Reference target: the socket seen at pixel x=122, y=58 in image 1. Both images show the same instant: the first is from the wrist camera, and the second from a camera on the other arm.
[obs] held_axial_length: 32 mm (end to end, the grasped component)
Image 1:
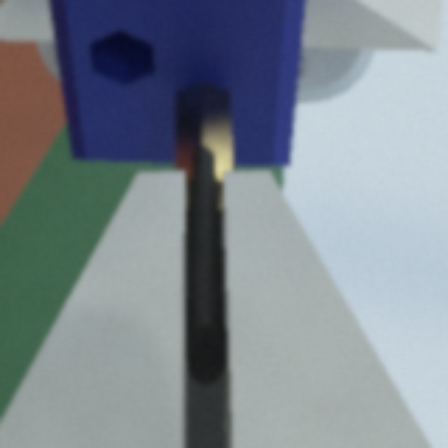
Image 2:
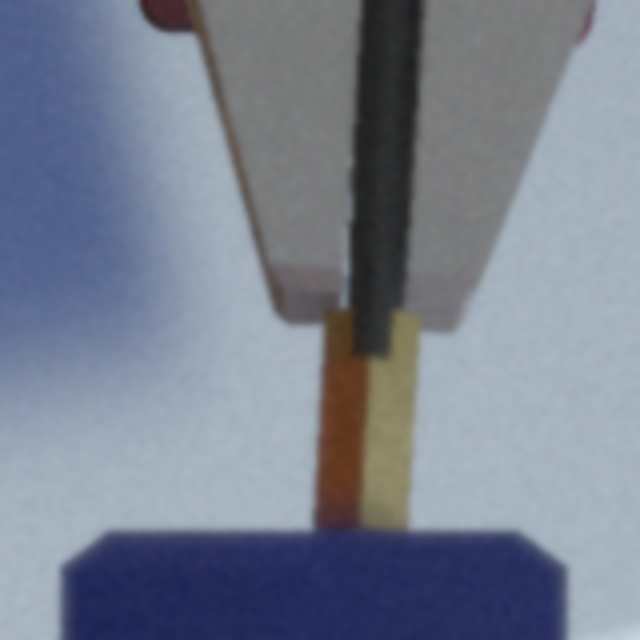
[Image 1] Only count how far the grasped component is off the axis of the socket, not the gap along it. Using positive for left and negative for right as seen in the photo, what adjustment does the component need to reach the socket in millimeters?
+9 mm

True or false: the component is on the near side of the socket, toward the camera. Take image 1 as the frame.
False

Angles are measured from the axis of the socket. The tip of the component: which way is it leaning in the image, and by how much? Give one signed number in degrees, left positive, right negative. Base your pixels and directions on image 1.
3°

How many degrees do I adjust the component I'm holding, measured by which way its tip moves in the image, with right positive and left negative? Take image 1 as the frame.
3°

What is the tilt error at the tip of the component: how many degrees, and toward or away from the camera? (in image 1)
2° toward the camera

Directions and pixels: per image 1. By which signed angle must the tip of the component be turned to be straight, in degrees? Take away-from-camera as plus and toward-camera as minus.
+2°

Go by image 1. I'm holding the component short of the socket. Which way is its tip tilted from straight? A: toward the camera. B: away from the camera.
A
